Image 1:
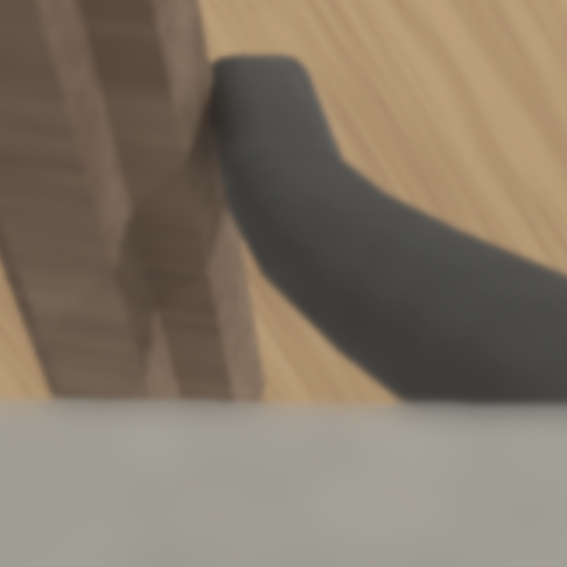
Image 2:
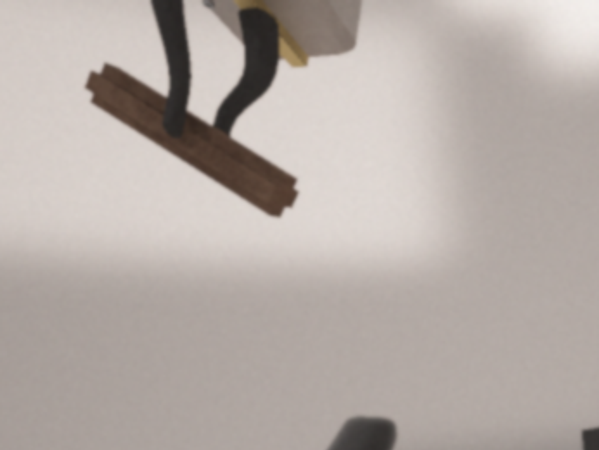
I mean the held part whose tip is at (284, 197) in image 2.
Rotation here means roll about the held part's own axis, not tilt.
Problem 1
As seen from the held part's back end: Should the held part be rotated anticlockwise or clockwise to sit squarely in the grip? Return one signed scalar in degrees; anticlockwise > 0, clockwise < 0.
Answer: +16.3
